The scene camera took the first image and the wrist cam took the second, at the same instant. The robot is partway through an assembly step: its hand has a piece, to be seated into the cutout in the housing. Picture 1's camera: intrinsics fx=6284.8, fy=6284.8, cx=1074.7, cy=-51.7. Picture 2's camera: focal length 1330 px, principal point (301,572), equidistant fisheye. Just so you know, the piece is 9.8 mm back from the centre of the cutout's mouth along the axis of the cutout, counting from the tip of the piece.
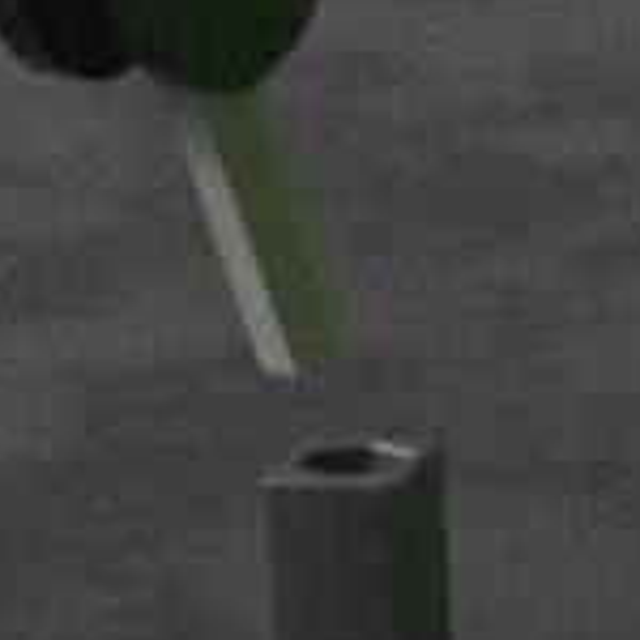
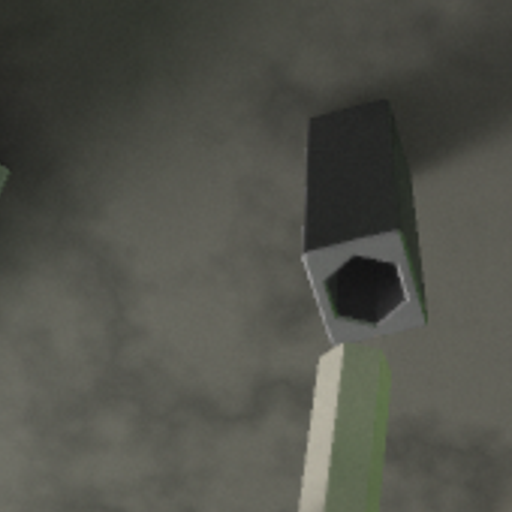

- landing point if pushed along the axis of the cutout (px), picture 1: (314,468)
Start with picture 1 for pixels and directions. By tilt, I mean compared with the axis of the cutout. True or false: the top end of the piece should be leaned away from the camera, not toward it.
True
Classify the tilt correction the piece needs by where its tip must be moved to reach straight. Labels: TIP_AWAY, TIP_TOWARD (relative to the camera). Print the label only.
TIP_TOWARD
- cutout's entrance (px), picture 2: (366,291)
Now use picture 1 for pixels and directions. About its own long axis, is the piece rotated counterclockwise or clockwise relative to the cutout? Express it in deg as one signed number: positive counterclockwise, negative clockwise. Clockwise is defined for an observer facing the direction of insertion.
2
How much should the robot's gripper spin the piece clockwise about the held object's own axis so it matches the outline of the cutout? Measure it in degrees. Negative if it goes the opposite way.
2
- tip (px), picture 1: (309,351)
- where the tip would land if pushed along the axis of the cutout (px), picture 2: (354,318)
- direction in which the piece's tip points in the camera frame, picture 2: [0.11, -0.86, 0.49]
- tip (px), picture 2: (355,365)
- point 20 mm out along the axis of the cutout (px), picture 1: (342,219)
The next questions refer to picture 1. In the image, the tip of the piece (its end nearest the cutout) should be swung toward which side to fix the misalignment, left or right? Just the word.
left
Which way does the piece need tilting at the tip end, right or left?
Left
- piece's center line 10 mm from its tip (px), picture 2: (347,440)
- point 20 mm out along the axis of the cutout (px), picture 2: (370,391)
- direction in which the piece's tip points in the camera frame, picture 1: [0.25, 0.88, 0.41]
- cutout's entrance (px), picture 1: (353,459)
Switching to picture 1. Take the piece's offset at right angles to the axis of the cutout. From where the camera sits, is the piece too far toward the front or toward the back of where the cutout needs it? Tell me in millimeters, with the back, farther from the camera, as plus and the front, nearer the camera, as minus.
-2.2 mm
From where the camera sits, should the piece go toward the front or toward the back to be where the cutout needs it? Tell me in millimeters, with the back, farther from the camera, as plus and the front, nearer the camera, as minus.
+2.2 mm
